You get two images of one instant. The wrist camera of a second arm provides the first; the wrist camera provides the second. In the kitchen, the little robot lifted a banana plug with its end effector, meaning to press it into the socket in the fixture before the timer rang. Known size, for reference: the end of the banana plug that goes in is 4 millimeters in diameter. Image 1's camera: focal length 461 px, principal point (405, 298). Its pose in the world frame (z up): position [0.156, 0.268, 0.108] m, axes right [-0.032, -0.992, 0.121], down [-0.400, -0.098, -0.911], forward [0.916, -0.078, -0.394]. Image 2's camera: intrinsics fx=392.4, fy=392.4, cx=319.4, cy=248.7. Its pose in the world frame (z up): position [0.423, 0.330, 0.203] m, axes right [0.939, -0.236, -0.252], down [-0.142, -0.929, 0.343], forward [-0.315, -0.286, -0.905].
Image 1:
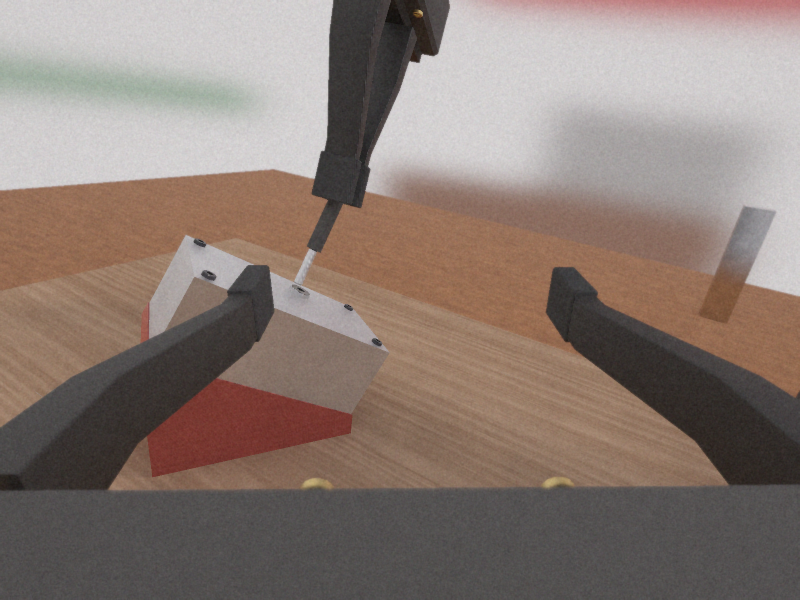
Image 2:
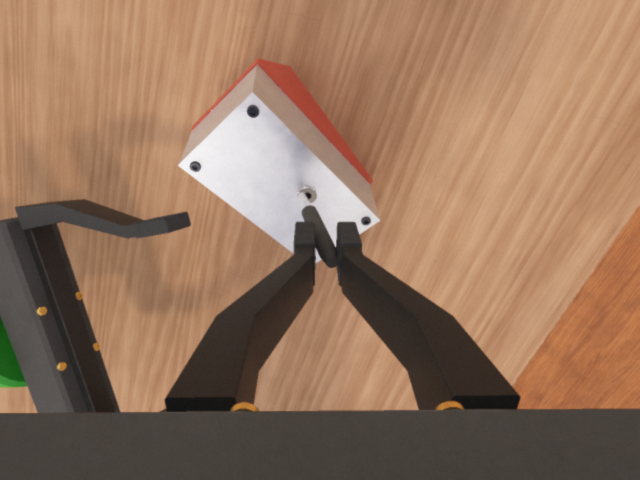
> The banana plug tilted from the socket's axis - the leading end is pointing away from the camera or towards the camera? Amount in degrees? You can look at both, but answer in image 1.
12° towards

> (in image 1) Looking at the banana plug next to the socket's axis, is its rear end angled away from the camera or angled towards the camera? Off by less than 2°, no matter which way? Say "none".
Away

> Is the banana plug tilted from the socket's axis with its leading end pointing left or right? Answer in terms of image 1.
Right

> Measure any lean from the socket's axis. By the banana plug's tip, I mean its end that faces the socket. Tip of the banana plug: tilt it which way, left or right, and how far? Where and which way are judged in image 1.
5° to the left

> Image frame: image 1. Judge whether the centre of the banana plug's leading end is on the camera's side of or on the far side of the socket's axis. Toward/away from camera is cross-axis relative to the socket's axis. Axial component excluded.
Camera's side

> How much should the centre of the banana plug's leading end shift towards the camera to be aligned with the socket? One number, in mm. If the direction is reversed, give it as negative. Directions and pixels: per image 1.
-2.2
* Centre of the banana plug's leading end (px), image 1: (297, 284)
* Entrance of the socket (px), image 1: (300, 289)
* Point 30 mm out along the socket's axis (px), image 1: (332, 235)
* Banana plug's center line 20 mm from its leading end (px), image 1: (315, 245)
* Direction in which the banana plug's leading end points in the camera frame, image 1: [-0.41, 0.91, -0.05]
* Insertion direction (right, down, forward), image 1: [-0.52, 0.84, 0.14]
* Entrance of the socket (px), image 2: (307, 196)
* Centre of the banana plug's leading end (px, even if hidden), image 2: (301, 195)
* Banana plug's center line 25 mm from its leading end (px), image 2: (312, 219)
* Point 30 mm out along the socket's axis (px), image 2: (309, 235)
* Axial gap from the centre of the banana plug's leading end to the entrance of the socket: 2.0 mm
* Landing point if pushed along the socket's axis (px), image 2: (301, 193)
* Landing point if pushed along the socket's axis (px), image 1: (295, 288)

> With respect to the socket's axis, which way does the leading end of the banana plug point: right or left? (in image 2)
Left

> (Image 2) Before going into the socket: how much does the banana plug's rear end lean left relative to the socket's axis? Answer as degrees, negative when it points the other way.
-10

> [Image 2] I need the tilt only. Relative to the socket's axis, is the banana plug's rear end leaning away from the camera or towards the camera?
Towards

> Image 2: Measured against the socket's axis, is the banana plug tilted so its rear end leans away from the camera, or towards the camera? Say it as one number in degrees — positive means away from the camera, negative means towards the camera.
-9
